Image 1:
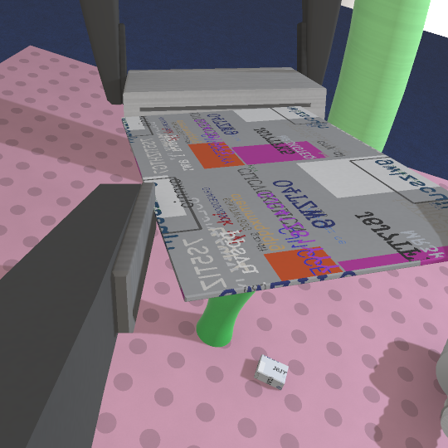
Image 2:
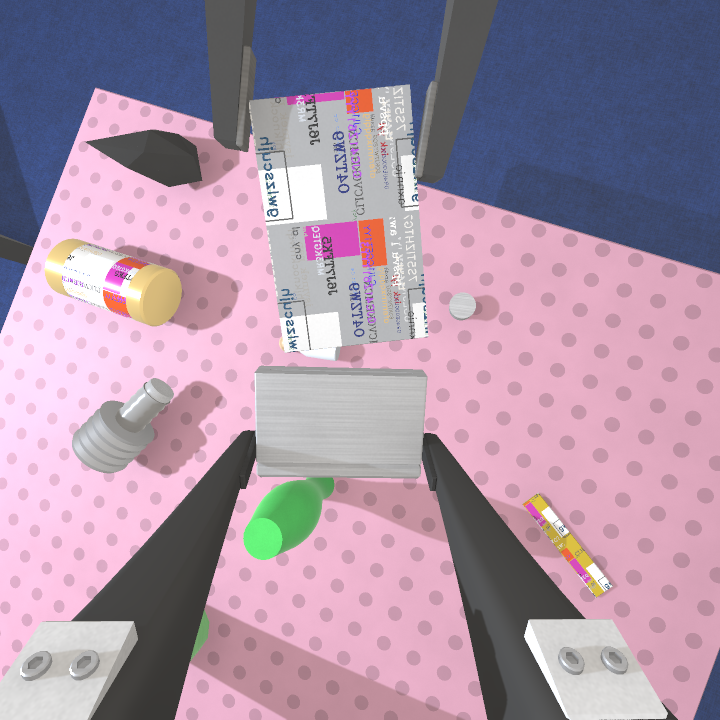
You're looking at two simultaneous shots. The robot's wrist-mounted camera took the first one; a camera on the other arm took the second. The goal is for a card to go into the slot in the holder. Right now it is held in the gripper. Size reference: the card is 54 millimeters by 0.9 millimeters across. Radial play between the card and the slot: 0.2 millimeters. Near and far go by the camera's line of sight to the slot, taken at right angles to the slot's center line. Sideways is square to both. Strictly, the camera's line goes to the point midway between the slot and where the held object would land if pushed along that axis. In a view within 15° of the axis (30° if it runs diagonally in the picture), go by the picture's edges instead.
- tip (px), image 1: (214, 112)
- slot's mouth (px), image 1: (226, 107)
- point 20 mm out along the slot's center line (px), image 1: (237, 124)
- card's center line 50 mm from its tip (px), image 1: (278, 174)
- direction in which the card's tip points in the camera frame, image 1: [-0.25, -0.31, 0.92]
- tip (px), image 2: (356, 344)
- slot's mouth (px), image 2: (341, 371)
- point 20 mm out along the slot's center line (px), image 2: (343, 319)
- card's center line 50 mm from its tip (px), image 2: (341, 205)
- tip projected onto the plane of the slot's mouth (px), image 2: (355, 372)
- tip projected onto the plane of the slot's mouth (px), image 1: (210, 104)
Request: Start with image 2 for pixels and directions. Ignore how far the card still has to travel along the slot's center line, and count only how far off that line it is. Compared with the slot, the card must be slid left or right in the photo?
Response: Left
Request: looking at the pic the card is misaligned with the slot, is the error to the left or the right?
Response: to the right
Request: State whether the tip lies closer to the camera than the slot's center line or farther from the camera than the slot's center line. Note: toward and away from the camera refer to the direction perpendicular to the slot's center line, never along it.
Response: closer
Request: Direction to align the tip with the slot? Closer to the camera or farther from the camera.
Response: farther
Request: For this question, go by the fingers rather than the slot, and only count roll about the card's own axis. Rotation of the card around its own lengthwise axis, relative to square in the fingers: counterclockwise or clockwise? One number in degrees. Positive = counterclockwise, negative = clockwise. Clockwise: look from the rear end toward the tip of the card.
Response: 0
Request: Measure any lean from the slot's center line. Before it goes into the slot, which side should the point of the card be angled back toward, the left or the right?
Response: It should be angled back toward the left.
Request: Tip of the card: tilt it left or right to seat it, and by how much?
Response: Left by 8°
